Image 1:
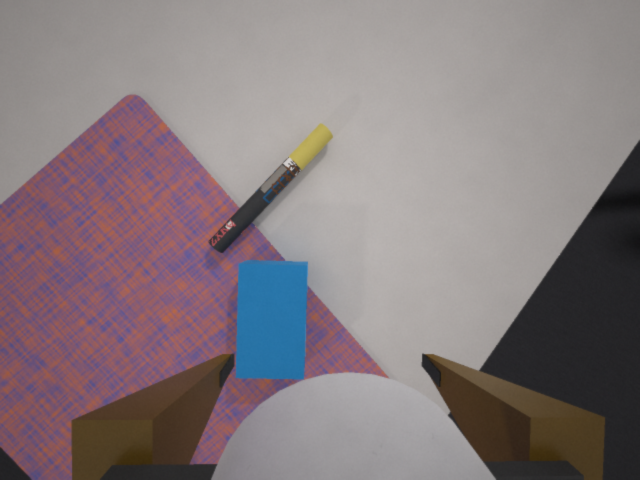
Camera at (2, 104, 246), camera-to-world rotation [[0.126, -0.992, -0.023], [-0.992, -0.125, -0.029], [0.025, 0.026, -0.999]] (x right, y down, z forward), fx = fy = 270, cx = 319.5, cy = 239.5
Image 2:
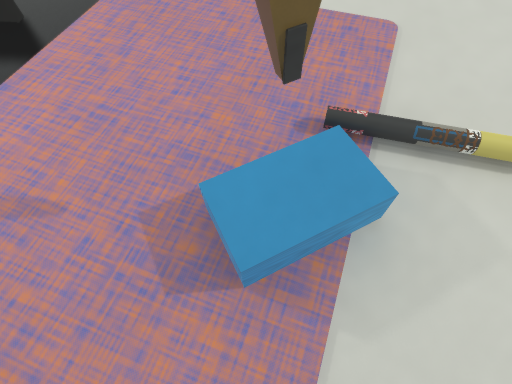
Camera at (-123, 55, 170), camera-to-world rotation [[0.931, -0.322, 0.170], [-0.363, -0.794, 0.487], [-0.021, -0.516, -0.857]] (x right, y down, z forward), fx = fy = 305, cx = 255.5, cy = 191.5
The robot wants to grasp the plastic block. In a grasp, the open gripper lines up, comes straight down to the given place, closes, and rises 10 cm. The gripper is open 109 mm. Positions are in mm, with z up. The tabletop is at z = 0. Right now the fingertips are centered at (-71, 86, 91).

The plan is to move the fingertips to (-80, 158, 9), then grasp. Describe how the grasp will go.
A finger hits the plastic block on the way in.
